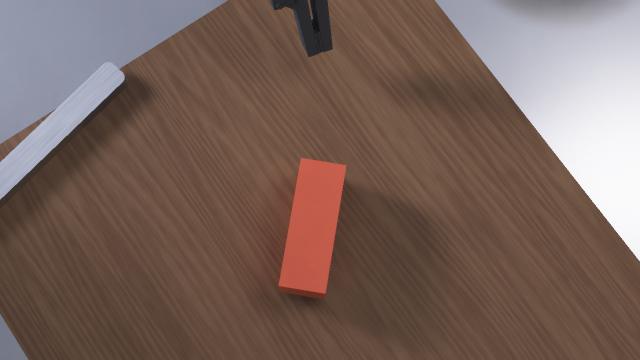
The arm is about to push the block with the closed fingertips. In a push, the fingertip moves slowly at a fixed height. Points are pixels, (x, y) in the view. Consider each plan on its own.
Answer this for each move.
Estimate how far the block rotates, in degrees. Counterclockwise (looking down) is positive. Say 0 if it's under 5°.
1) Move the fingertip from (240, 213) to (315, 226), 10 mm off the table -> -23
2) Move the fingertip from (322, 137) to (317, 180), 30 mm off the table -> 0
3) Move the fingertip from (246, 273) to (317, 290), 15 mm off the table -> 38
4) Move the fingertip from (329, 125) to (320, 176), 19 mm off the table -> 0
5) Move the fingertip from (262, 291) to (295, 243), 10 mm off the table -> 9
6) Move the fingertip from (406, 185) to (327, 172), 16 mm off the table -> 23
